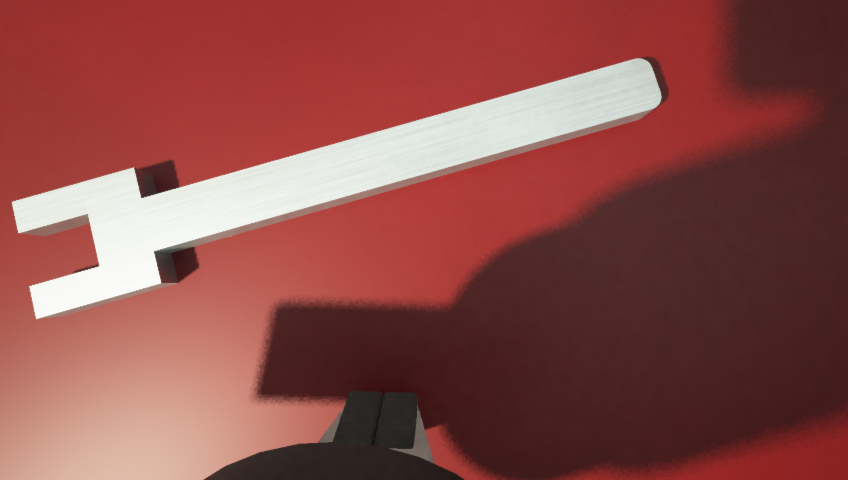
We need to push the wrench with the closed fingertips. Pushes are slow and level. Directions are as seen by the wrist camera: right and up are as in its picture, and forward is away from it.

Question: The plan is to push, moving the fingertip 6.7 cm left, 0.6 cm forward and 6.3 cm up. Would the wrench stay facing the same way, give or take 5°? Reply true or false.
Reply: false

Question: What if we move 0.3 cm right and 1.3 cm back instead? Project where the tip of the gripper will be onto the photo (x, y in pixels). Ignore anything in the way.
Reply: (393, 437)

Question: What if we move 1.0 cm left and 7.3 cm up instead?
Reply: (342, 111)

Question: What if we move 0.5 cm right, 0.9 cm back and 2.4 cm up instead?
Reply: (404, 323)

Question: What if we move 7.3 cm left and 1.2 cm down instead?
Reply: (76, 464)
